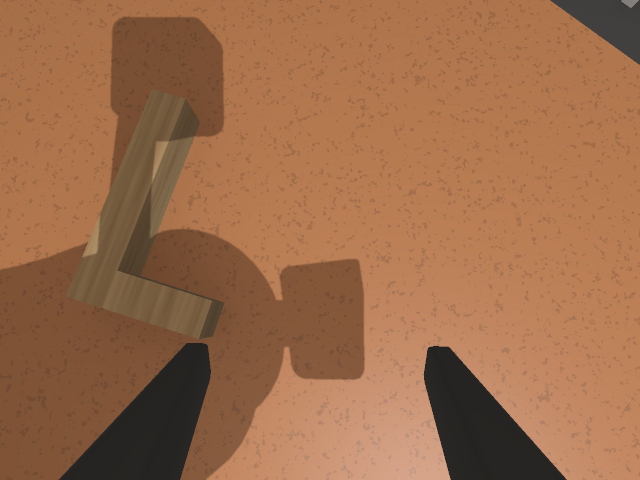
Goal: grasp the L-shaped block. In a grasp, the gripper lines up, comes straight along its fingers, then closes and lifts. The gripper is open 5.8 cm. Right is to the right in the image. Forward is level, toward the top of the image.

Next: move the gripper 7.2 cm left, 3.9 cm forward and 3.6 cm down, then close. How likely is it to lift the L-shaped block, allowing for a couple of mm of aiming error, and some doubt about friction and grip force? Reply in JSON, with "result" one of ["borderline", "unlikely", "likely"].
{"result": "borderline"}

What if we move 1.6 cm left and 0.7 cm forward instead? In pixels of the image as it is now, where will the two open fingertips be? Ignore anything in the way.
(150, 332) and (364, 335)

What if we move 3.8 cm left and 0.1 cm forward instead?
(69, 353) and (285, 356)

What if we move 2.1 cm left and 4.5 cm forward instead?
(145, 196) and (346, 198)

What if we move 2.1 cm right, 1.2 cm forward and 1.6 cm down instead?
(292, 312) and (478, 315)

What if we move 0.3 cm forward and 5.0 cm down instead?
(243, 337) and (392, 339)

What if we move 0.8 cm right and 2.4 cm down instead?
(253, 351) and (431, 354)

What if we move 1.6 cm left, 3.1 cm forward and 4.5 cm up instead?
(63, 202) and (393, 207)

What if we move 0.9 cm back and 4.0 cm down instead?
(236, 374) and (398, 376)
